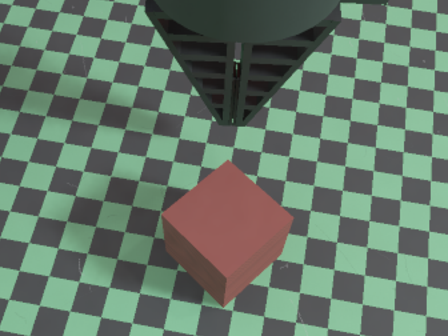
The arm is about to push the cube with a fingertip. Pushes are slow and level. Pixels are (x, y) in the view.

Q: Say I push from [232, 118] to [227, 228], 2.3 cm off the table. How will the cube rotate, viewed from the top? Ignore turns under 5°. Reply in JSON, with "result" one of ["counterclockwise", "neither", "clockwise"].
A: {"result": "neither"}
